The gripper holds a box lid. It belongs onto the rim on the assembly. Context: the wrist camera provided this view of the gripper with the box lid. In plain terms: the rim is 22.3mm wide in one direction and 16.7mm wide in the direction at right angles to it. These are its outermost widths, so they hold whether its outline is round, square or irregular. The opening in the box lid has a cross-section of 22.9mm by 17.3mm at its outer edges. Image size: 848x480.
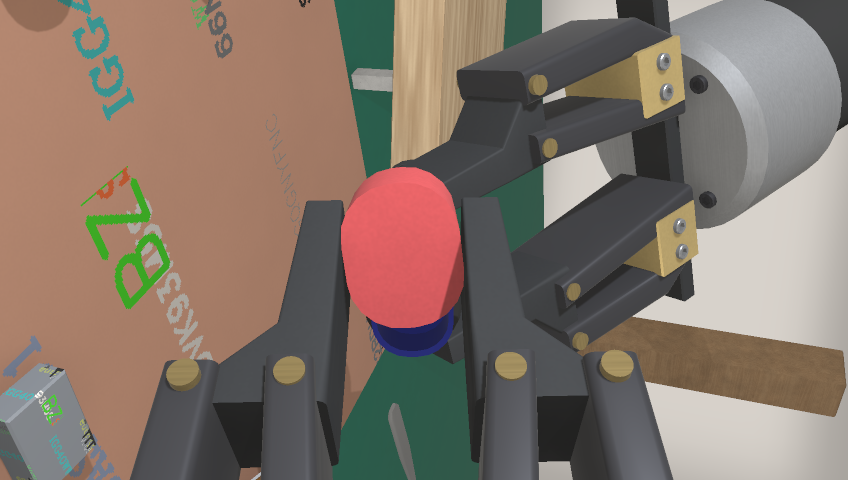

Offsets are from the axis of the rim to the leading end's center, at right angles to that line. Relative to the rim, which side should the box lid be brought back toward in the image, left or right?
Right

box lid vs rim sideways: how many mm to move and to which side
2.2 mm, right

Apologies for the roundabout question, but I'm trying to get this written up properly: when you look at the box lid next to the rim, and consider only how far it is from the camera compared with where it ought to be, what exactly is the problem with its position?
It's too close to the camera

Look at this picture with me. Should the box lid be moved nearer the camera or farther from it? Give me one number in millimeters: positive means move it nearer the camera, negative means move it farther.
-15.1 mm

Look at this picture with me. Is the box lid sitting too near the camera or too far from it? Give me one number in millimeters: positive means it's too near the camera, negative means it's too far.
+15.1 mm

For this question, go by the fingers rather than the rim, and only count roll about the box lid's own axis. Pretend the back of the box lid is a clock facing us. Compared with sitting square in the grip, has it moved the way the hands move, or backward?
It has moved backward, 6°.

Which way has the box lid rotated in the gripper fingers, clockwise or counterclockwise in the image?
Counterclockwise

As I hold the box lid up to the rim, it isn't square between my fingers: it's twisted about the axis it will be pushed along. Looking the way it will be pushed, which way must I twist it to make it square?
Clockwise

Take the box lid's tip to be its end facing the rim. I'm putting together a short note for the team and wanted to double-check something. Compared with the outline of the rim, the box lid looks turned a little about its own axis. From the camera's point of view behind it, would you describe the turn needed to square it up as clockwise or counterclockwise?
Clockwise

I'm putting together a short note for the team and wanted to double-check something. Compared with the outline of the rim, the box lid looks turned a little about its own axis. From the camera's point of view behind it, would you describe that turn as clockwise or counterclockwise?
Counterclockwise

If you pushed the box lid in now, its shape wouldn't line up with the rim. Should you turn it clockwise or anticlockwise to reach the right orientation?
Turn it clockwise.
